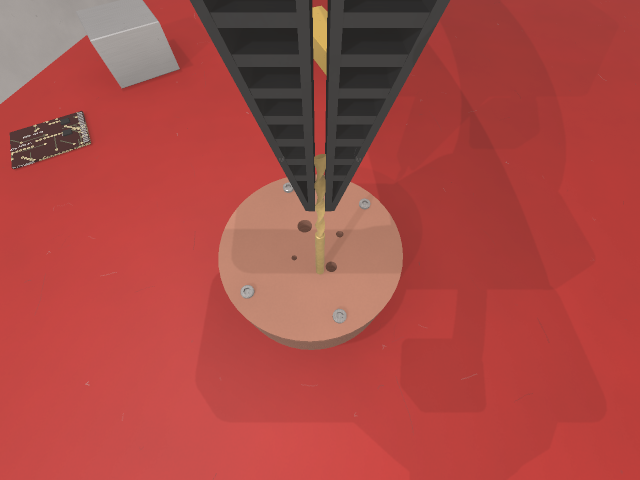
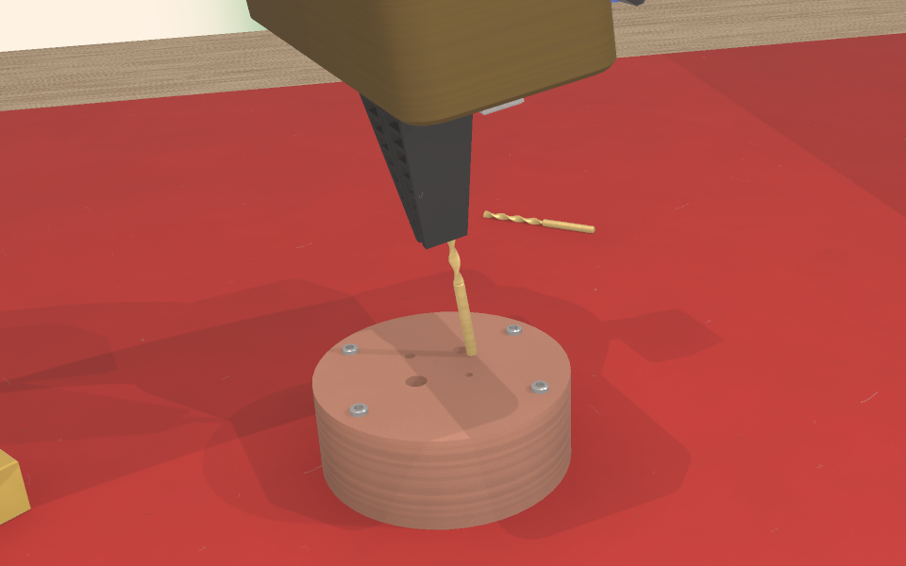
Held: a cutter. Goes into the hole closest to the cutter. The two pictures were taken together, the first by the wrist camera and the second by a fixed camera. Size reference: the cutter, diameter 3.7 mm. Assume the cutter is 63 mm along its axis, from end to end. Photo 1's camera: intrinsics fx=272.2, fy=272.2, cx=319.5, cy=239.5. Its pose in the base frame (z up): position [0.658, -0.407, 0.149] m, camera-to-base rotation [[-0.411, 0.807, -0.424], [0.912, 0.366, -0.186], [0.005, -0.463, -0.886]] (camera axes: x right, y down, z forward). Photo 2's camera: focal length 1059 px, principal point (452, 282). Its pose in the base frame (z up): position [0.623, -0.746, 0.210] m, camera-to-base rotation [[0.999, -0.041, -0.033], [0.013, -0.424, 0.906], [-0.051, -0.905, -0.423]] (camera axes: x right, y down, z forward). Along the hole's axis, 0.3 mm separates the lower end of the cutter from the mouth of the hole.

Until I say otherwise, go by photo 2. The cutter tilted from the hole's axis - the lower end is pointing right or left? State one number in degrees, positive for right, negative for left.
7

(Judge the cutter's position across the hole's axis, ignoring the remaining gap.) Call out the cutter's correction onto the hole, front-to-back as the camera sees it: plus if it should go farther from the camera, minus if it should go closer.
+3.9 mm

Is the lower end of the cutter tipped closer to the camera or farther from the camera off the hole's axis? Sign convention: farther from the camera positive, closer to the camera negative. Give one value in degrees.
3

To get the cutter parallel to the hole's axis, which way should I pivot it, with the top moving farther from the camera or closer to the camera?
farther

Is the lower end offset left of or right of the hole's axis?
right
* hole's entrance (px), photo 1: (331, 266)
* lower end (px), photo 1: (319, 271)
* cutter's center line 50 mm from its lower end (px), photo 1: (319, 191)
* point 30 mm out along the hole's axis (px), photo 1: (334, 235)
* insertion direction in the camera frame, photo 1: [-0.01, 0.46, 0.89]
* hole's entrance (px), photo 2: (460, 349)
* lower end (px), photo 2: (472, 353)
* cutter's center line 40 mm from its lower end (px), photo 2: (452, 251)
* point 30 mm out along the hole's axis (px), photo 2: (455, 271)
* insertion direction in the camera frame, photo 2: [0.05, 0.90, 0.42]
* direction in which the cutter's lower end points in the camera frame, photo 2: [0.17, 0.87, 0.47]
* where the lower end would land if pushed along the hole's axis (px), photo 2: (472, 354)
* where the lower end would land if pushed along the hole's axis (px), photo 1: (319, 271)

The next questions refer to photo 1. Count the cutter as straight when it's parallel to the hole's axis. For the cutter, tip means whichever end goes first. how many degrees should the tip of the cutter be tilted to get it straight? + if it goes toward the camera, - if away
-7°

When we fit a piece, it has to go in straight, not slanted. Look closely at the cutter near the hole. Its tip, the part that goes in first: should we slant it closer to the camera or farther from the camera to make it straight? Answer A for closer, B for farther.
B
